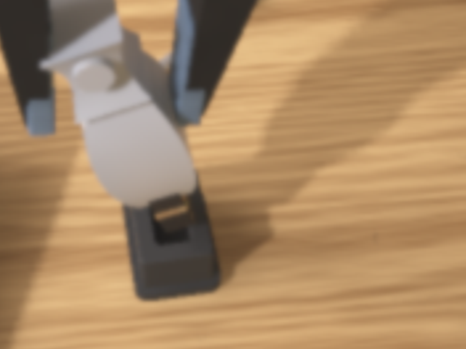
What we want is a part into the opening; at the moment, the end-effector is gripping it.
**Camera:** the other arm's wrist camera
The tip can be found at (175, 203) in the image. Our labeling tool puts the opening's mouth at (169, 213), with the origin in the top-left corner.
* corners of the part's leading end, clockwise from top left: (157, 182), (184, 174), (195, 224), (166, 232)
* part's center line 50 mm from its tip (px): (102, 66)
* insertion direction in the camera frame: [0.04, 0.60, 0.80]
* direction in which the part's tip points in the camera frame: [0.31, 0.55, 0.78]
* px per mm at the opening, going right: 4.2
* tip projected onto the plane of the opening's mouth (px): (176, 218)

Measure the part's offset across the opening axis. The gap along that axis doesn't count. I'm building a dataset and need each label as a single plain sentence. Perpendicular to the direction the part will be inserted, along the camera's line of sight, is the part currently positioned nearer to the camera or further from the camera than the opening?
It is positioned nearer to the camera.

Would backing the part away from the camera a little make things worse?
No

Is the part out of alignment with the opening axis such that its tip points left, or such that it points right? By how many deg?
right, 15.5°

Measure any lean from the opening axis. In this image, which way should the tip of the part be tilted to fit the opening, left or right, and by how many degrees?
Left, 15.5 degrees

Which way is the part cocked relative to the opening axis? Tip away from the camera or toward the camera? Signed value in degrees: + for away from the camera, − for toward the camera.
1.2
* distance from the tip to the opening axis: 2 mm
